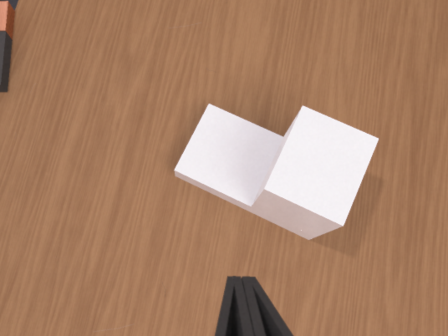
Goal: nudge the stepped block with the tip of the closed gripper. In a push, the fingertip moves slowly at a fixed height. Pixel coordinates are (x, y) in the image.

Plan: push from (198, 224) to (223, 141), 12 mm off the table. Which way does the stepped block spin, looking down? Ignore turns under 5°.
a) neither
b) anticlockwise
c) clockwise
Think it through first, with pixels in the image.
In the image, it goes mostly up.
The center of mass is at (286, 173). Projected to the push's height, it's at (281, 179).
The push's line passes left of the center of mass.
Pushing up, left of the center of mass, turns it clockwise.
Answer: c
